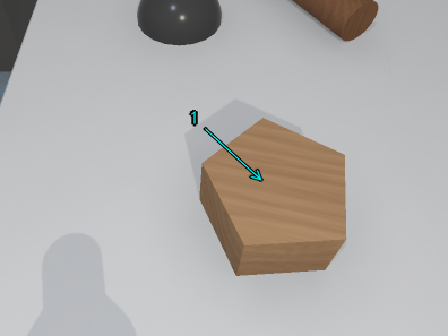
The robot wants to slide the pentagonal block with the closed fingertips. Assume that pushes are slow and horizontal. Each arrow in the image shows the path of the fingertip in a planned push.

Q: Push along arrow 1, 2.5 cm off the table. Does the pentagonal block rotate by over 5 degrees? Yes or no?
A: No
